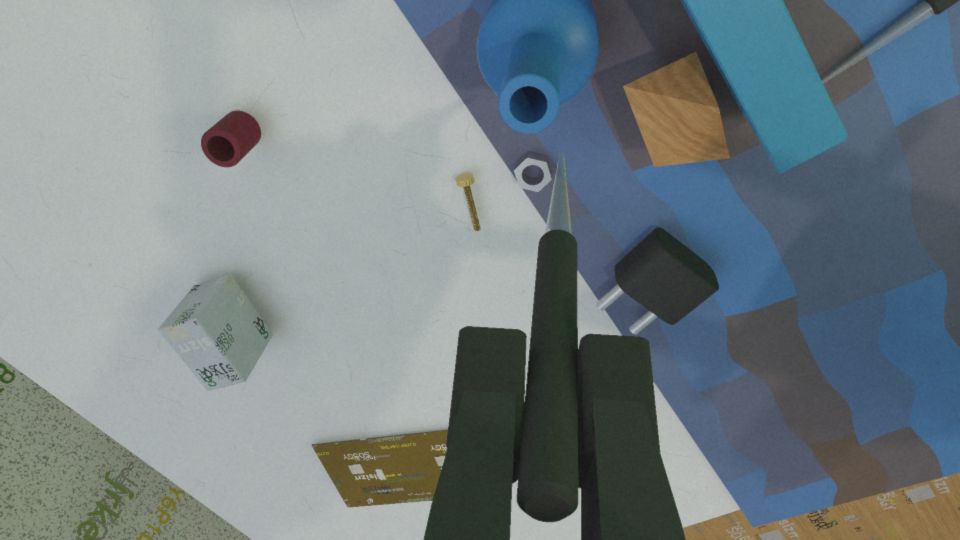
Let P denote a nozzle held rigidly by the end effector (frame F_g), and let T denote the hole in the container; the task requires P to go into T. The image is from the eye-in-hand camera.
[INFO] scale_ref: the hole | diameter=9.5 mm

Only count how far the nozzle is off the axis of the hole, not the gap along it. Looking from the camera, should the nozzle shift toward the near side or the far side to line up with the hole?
Near side

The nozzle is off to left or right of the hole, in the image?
Right

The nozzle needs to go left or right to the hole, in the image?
Left
